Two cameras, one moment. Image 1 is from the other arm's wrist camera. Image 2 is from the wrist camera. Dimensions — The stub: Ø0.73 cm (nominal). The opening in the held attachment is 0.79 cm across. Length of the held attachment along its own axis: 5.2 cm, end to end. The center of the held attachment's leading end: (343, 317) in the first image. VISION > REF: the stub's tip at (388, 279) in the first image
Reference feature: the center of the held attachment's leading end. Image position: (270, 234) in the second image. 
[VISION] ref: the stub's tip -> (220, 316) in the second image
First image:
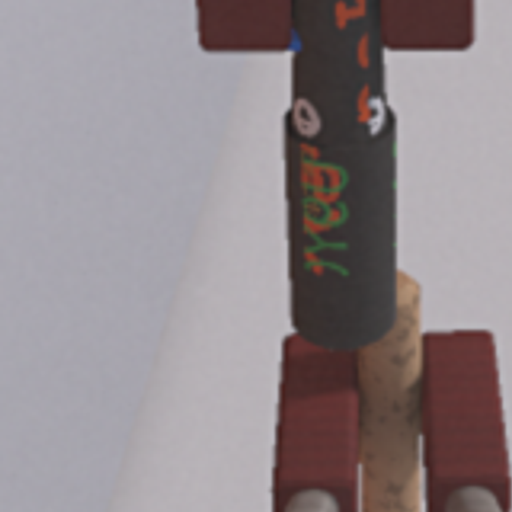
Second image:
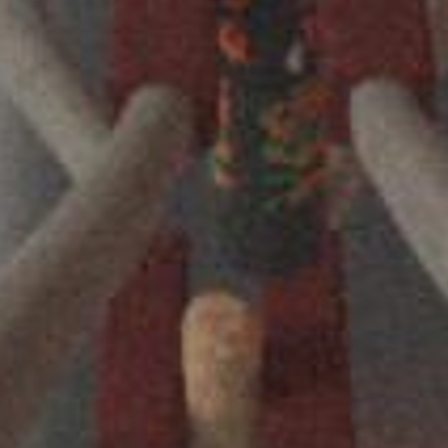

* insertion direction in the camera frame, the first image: [0.00, 0.93, 0.36]
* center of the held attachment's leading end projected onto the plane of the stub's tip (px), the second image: (270, 238)
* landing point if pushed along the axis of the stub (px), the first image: (343, 322)
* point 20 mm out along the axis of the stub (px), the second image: (215, 179)
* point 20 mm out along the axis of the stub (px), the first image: (387, 119)
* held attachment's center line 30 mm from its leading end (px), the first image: (338, 72)
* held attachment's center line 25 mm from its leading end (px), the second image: (267, 42)
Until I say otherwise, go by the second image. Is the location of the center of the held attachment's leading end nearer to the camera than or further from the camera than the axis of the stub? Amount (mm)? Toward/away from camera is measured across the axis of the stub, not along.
further, 8 mm
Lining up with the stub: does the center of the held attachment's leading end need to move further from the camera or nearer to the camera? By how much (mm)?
nearer, 8 mm
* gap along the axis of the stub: 1 mm
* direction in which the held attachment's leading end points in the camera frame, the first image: [-0.01, 0.90, 0.44]
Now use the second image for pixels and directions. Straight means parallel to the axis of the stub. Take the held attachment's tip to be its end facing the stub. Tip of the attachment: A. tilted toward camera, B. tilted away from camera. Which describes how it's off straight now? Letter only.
A
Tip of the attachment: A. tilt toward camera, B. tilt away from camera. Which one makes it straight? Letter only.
B
